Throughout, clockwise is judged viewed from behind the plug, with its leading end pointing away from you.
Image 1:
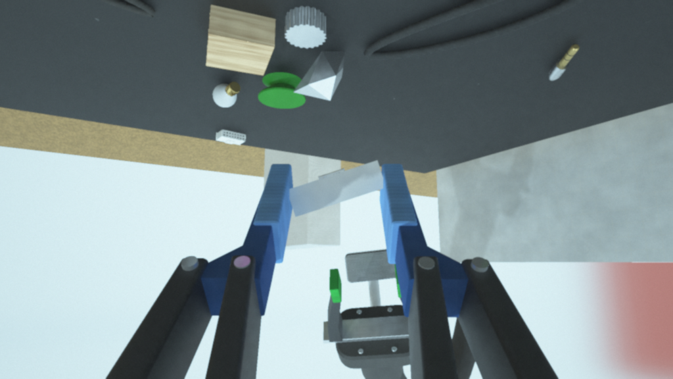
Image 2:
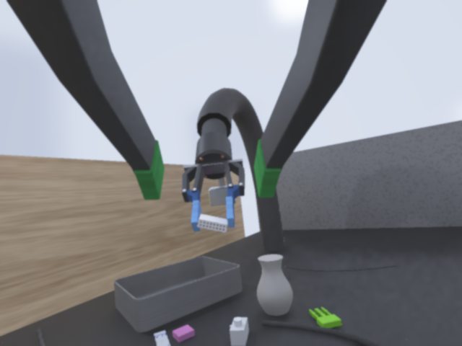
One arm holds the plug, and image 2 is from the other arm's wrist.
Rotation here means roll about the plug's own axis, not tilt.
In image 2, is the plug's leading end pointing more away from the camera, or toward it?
toward
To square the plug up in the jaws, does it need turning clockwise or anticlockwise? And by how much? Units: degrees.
clockwise, 18 degrees
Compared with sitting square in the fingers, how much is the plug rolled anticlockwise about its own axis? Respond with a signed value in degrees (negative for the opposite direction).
18
